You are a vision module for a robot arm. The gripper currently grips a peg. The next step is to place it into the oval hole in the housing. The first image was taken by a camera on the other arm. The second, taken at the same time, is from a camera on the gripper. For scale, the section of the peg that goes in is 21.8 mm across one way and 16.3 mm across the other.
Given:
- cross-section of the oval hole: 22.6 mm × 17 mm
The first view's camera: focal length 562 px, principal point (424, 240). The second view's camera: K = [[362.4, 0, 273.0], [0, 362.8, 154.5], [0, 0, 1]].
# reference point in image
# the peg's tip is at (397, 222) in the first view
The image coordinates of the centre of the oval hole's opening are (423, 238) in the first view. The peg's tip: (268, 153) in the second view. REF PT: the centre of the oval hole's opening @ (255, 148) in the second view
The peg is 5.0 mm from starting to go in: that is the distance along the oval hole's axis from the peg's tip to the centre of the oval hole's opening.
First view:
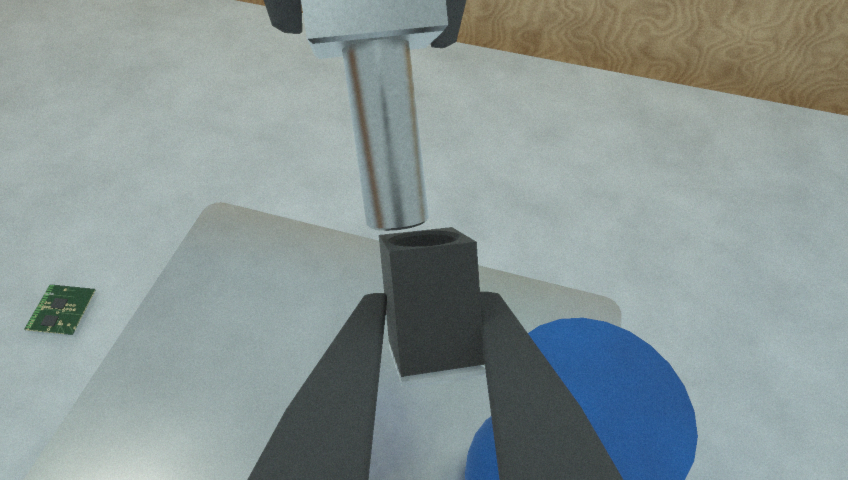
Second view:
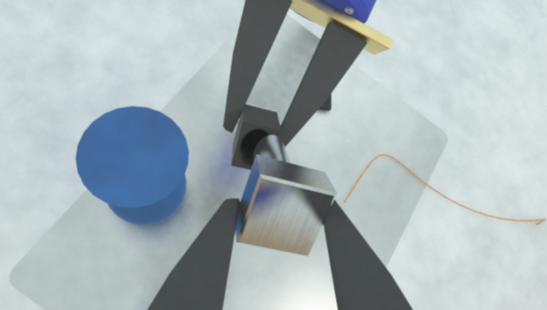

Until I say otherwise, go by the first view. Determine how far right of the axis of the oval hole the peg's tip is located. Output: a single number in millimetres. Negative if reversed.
-6.4

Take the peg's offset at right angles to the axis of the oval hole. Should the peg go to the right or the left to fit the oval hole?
It should go to the right.

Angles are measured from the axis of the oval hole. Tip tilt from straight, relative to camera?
2° away from the camera.

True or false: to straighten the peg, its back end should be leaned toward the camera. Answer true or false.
false

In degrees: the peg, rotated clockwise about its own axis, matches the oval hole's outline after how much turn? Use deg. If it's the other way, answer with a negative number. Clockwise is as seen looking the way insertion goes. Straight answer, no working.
-3

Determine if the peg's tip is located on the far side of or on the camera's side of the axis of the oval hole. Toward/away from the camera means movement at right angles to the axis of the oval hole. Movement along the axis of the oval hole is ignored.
Camera's side

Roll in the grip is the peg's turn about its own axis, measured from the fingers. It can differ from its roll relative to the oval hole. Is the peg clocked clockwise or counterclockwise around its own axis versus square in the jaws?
Clockwise

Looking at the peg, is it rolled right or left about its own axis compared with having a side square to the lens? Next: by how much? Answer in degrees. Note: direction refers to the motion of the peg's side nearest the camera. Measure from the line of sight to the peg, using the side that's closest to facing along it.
Right, 4 deg

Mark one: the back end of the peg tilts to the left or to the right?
left

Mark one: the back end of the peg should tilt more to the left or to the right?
right
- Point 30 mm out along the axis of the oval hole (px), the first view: (414, 122)
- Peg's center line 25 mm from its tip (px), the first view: (385, 124)
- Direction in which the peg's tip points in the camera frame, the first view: [0.11, 0.97, 0.21]
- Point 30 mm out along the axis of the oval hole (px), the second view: (257, 174)
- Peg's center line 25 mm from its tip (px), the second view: (274, 174)
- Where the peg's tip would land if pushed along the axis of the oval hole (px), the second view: (268, 149)
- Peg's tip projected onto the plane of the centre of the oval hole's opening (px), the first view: (399, 241)

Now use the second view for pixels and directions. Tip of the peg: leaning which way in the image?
Left

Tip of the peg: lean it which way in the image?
Right
